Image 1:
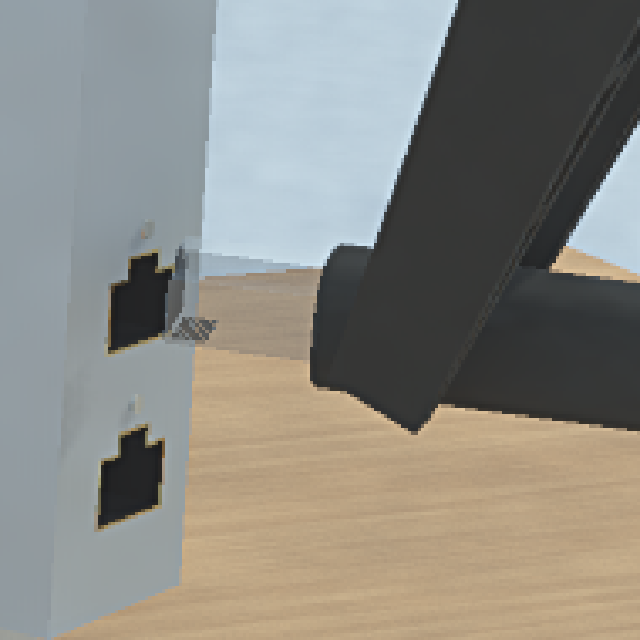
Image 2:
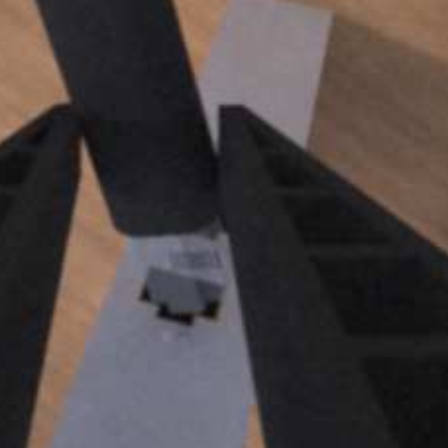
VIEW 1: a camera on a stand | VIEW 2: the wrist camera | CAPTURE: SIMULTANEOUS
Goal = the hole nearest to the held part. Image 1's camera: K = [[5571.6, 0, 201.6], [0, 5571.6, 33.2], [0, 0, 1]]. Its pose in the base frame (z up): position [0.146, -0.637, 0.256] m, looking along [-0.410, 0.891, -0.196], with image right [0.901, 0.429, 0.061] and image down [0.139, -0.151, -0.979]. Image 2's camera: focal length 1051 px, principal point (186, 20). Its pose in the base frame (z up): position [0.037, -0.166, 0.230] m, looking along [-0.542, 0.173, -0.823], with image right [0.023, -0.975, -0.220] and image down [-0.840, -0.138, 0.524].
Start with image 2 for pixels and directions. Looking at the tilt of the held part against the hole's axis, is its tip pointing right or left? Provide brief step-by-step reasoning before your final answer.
Tip at (194, 287)
30 mm back along its center line: (143, 122)
If it were straight, that would be at (223, 134)
The difference has a component of 81.8 px left
At about 7.37 px/mm, that's 81.8 / 7.37 = 11.1 mm
Its back end leans asin(11.1 / 30) = 22° that way, so its tip points right
Answer: Right

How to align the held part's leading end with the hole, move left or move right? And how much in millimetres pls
Left, 1.6 mm

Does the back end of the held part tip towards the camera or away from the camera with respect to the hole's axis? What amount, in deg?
Away, 4°
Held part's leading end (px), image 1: (175, 294)
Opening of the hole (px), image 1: (141, 309)
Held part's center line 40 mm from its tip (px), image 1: (571, 347)
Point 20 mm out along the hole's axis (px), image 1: (311, 345)
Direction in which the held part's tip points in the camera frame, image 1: [-0.98, -0.12, 0.14]
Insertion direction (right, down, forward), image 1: [-0.85, -0.15, 0.50]
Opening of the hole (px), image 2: (182, 293)
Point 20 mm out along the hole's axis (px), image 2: (199, 198)
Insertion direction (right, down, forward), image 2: [-0.13, 0.82, 0.56]
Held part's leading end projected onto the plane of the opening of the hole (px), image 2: (190, 309)
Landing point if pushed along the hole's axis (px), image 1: (133, 285)
